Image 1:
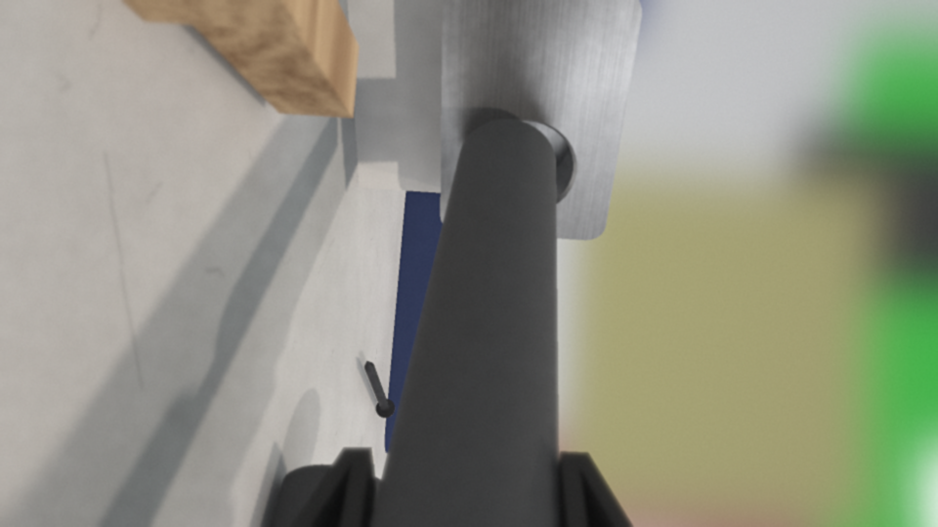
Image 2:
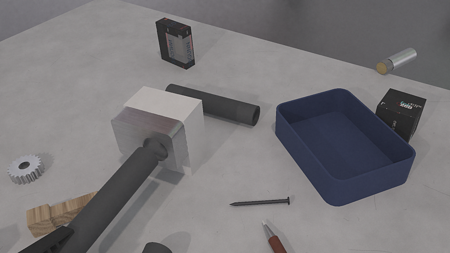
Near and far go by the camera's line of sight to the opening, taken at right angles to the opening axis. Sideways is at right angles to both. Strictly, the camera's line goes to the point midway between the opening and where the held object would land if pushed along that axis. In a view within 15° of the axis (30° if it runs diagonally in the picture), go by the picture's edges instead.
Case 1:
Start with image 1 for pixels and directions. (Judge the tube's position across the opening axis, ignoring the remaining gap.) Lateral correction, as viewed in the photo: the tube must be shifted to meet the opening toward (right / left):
Right

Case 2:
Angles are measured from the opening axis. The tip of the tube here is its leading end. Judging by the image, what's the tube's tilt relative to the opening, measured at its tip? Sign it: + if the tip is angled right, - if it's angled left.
2°

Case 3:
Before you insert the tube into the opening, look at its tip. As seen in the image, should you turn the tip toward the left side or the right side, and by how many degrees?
The left side, 2 degrees

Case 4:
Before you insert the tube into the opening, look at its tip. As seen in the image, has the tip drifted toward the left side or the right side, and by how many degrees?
The right side, 2 degrees

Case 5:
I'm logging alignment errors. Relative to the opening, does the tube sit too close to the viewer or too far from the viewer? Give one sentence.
It sits too close to the viewer.
